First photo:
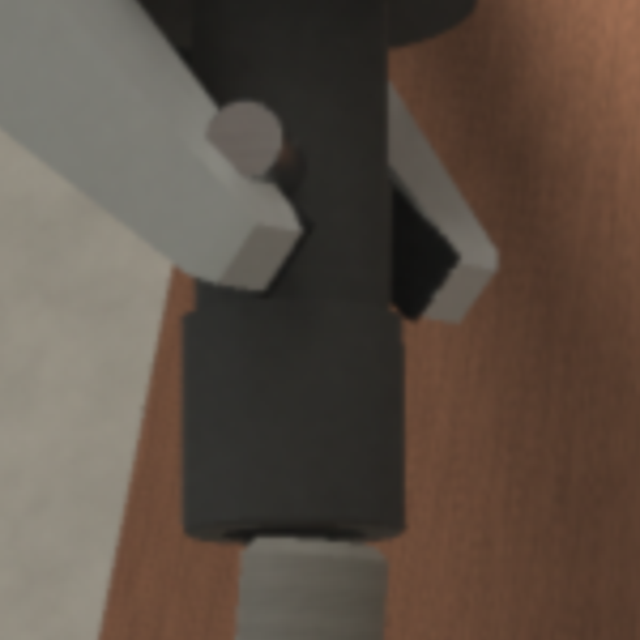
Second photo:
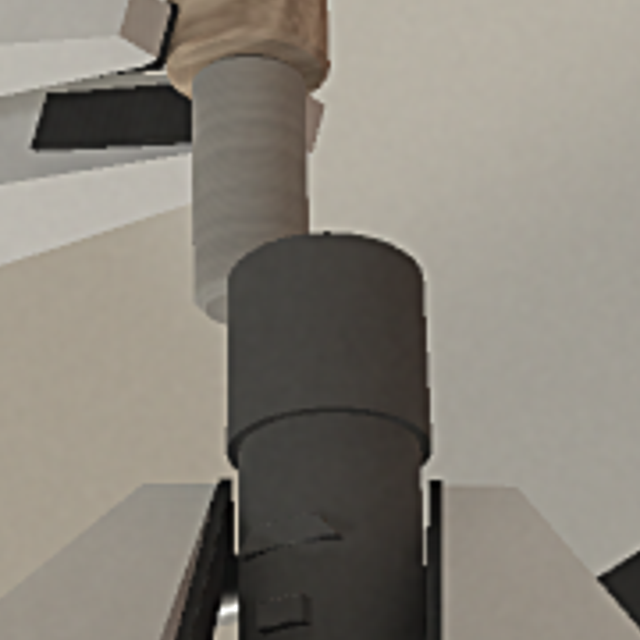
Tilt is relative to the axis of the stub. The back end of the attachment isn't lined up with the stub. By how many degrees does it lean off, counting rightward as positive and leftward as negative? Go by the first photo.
-5°
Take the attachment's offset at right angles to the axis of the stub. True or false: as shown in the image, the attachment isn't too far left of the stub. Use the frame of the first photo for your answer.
False
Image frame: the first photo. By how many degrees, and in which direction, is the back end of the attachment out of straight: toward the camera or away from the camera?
3°, away from the camera
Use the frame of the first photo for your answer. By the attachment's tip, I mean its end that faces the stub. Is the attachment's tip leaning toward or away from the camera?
It's leaning toward the camera.
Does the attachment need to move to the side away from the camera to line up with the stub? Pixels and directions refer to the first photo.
No
